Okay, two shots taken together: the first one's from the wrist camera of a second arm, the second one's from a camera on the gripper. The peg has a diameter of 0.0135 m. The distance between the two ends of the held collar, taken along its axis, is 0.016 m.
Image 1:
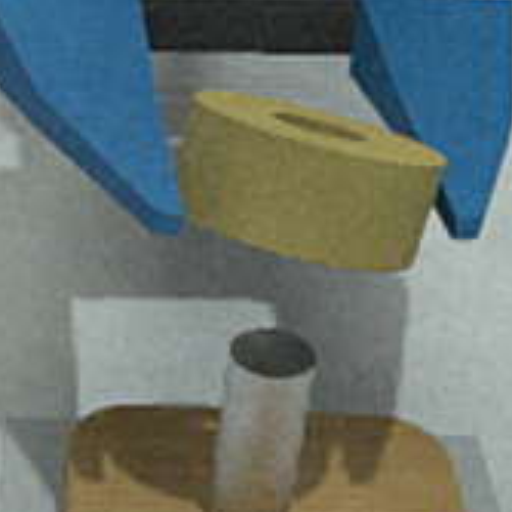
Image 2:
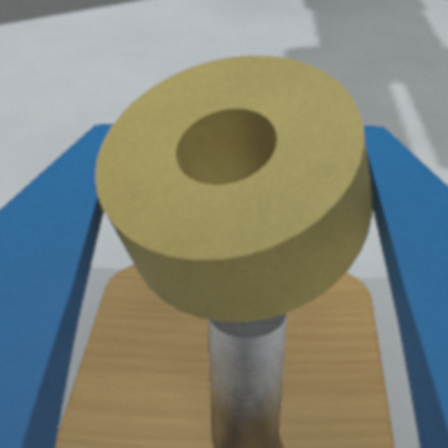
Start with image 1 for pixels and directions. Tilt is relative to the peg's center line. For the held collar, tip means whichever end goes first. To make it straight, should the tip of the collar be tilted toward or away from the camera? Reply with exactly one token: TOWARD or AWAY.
AWAY
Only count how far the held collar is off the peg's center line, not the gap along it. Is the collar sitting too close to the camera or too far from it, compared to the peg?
Too far
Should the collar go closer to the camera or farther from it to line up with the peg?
Closer
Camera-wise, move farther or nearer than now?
Nearer
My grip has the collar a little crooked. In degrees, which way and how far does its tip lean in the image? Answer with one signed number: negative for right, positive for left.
8°
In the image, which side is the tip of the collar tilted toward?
Left
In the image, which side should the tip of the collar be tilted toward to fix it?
Right
